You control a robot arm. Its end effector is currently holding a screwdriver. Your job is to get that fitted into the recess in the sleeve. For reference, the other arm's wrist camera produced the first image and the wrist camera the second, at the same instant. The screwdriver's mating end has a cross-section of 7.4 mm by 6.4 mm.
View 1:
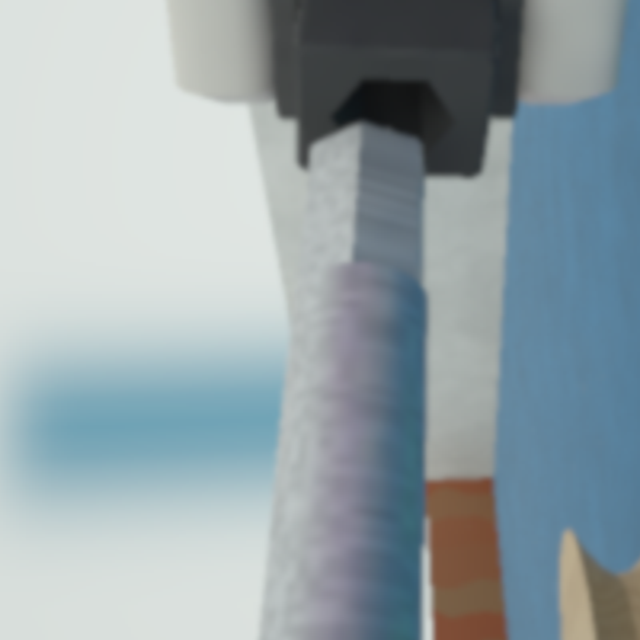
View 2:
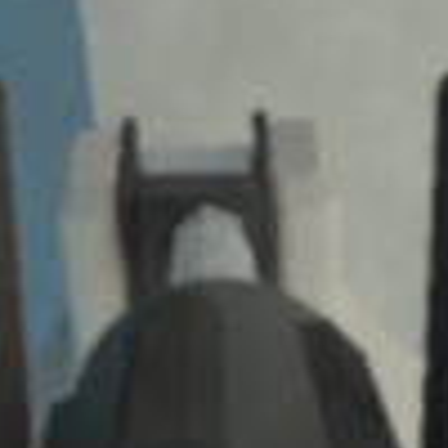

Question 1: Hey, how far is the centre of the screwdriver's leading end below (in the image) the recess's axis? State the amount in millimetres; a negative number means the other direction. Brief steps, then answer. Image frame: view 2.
Leading end at (210, 243), recess at (197, 252)
Gap along the axis ≈ 1.8 mm
Pushed straight in, it lands at (210, 238)
Its miss has a component of 14.5 px toward the top of the picture
Scale that way ≈ 10.23 px/mm
Offset = 14.5 / 10.23 = 1.4 mm
So: -1.4
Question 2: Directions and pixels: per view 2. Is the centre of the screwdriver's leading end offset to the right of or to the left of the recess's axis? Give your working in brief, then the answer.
Leading end at (210, 243), recess at (197, 252)
Gap along the axis ≈ 1.8 mm
Pushed straight in, it lands at (210, 238)
Its miss has a component of 13.3 px to the right
Scale that way ≈ 10.05 px/mm
Offset = 13.3 / 10.05 = 1.3 mm
So: Right
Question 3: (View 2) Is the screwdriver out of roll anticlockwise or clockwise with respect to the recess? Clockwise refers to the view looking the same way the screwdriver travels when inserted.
Clockwise
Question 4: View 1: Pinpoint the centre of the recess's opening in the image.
(393, 119)
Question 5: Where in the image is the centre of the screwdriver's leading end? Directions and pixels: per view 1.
(369, 156)
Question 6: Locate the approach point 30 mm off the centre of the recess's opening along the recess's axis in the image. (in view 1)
(382, 624)
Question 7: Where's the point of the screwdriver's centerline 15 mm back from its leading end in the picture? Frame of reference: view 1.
(356, 382)
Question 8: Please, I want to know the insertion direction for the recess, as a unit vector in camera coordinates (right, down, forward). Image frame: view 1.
[0.01, -0.73, 0.68]
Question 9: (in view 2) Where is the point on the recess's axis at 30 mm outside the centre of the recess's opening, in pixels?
(194, 351)
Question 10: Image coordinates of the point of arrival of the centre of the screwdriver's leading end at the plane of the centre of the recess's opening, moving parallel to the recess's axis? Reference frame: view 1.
(370, 134)
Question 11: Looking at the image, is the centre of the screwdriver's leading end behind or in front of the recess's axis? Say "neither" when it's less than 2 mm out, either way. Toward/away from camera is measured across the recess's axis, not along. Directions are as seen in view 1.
neither
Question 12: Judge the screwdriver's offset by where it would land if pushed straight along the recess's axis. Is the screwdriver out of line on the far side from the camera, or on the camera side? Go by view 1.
On the far side from the camera, 1.4 mm.
